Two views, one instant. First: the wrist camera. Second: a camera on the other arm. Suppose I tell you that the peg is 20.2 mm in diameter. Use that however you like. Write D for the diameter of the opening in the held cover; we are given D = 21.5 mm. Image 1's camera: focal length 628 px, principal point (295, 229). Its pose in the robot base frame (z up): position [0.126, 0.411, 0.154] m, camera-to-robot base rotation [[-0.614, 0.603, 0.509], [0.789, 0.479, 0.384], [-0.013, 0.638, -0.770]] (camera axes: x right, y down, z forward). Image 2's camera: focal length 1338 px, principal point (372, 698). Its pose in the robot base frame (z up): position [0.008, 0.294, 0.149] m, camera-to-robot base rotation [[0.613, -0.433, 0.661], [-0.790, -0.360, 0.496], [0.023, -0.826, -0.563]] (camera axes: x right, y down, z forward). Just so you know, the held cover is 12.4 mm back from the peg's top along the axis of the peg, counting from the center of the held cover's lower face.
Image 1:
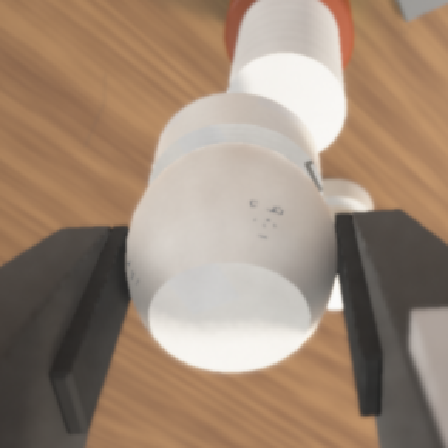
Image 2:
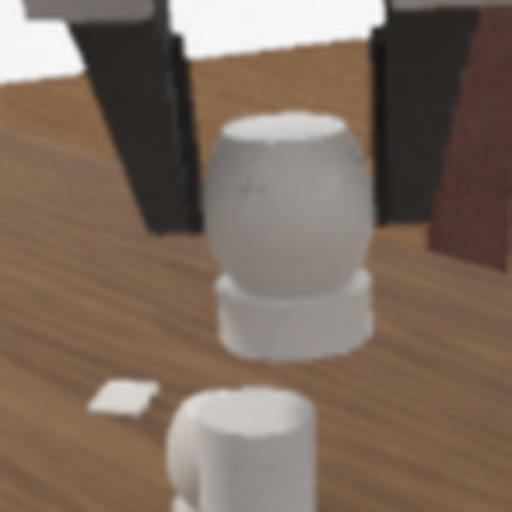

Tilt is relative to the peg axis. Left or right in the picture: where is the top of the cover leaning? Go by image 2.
Left

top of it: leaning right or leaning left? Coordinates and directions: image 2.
left

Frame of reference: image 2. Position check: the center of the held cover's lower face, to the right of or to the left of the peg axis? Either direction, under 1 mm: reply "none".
right

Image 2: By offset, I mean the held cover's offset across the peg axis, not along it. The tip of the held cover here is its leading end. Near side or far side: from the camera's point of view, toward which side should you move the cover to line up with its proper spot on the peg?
Near side
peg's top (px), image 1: (285, 110)
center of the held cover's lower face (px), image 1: (238, 164)
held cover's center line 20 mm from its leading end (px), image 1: (234, 249)
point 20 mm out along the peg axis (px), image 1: (282, 178)
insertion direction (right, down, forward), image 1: [0.01, -0.64, 0.77]
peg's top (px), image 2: (255, 411)
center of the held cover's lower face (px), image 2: (296, 335)
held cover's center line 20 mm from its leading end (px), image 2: (289, 212)
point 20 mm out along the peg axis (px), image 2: (252, 294)
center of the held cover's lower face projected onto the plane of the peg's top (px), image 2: (297, 405)
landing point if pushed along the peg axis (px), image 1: (244, 123)

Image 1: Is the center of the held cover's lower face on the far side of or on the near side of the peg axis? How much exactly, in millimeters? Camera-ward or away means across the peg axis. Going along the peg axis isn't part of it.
3.5 mm to the far side

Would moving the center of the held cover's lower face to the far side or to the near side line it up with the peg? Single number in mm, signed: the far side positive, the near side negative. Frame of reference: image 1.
-3.5
